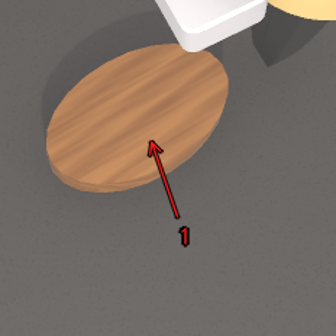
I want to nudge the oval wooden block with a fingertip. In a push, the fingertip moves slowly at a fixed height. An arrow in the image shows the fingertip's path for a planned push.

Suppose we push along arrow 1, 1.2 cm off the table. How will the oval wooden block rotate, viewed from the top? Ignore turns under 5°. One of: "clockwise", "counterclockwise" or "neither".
neither
